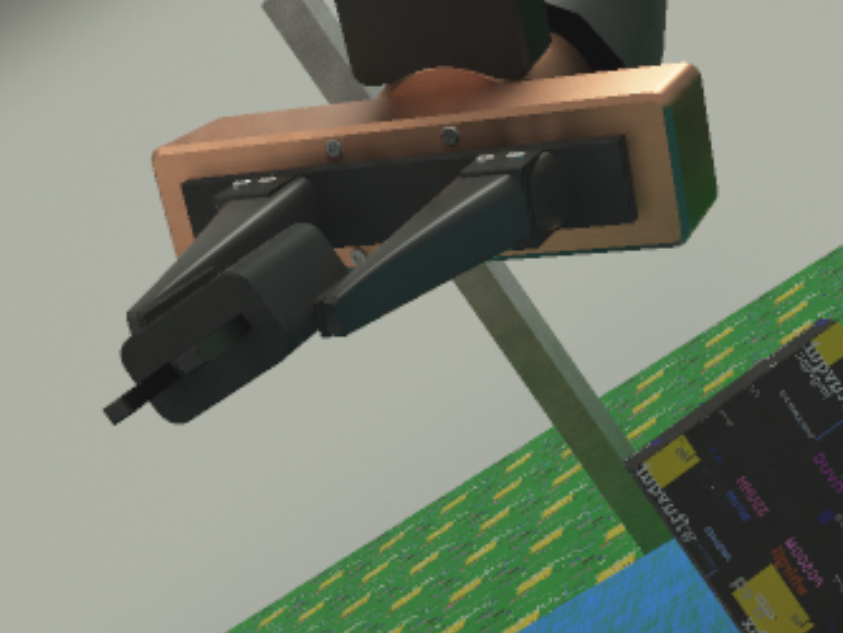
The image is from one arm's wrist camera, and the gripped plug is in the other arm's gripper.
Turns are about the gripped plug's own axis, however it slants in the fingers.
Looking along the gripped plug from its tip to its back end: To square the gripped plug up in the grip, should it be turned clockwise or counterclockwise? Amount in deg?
26 degrees clockwise
